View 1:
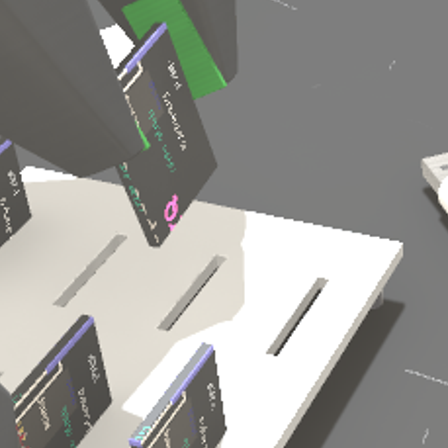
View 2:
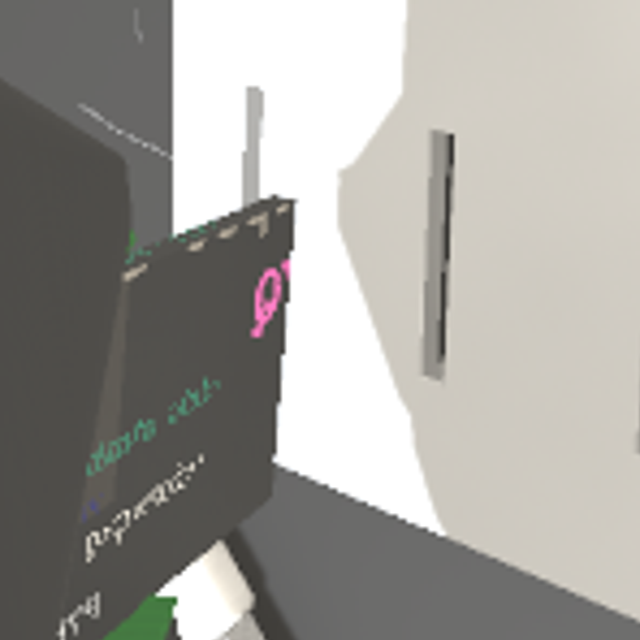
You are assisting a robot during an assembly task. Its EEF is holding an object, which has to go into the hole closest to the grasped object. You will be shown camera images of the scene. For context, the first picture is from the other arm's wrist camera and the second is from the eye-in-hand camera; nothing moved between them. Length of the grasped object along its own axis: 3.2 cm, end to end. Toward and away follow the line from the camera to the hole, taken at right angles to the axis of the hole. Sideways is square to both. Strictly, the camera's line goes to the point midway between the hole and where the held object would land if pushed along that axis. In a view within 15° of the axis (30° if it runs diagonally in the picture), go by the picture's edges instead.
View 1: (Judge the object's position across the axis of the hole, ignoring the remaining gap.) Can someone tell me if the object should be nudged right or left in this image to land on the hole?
It should be nudged left.

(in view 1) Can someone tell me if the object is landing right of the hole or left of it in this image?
It's landing right of it.

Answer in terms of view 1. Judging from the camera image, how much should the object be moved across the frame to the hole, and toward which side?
1 mm toward the left

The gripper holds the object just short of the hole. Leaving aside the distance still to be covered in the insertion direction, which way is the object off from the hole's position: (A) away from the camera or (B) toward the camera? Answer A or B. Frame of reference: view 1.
B

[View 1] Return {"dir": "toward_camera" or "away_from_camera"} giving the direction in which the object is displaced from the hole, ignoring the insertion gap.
{"dir": "toward_camera"}

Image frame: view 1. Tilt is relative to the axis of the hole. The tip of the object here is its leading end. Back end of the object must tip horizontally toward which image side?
Right

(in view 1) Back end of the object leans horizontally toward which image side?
Left
